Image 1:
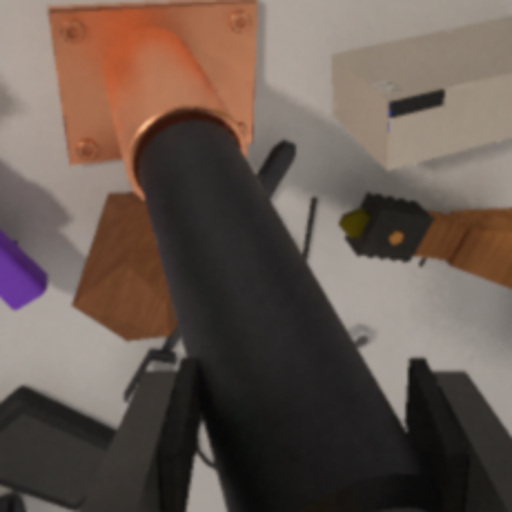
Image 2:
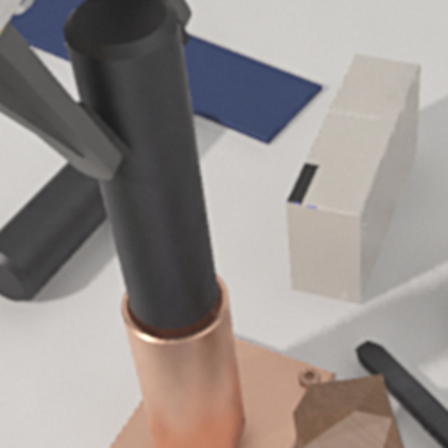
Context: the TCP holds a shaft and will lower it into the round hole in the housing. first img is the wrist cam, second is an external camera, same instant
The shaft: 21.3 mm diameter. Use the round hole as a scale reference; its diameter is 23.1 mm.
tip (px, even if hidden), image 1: (189, 162)
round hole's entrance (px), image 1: (188, 162)
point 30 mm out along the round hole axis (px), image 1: (226, 249)
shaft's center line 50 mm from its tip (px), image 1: (262, 337)
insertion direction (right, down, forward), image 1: [-0.32, -0.47, 0.82]
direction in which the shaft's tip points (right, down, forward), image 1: [-0.31, -0.47, 0.82]
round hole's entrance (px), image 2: (174, 300)
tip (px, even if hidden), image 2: (174, 299)
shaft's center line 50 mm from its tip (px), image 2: (143, 140)
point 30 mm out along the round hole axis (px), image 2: (158, 210)
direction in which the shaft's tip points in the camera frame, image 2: [0.01, 0.65, 0.76]
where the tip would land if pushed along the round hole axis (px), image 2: (174, 300)
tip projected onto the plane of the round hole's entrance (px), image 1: (188, 162)
